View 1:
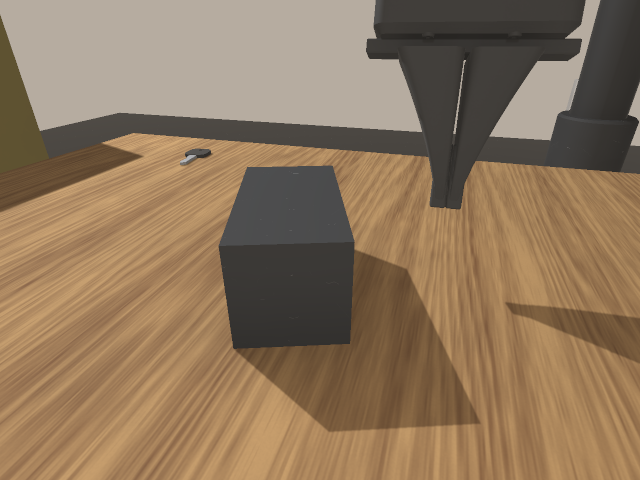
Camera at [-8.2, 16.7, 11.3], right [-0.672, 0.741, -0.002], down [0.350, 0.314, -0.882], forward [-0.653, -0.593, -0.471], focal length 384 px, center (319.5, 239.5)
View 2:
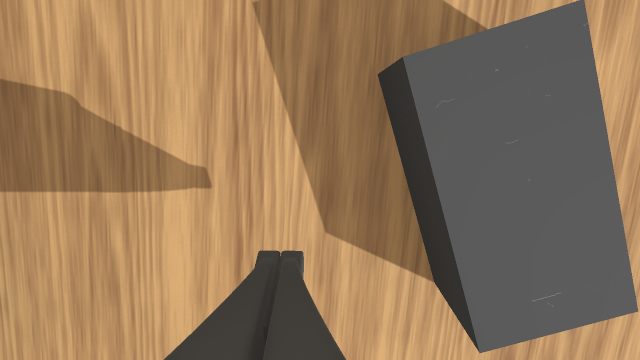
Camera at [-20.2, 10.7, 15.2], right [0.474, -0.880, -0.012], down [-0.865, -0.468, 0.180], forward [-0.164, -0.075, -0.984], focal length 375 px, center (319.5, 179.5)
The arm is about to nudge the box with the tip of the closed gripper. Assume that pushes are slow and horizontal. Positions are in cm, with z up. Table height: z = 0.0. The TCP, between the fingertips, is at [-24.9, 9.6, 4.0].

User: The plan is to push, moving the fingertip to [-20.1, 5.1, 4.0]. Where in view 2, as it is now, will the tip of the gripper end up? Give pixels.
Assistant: [484, 194]

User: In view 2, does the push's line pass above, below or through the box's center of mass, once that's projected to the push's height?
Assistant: Through it

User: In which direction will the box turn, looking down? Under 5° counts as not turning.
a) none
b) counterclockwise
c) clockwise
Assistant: a

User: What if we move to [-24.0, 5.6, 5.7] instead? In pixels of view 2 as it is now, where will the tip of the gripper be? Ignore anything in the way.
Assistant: [421, 322]

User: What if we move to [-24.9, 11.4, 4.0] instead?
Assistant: [231, 234]

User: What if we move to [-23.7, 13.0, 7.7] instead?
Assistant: [143, 208]
